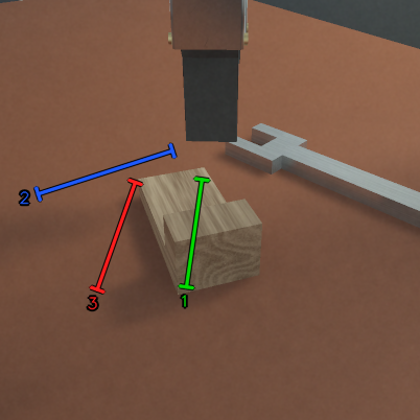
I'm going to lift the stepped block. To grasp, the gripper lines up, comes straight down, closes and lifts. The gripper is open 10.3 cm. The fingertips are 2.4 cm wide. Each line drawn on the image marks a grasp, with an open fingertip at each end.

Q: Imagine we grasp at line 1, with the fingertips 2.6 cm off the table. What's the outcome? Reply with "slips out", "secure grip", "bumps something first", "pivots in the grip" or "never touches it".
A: secure grip
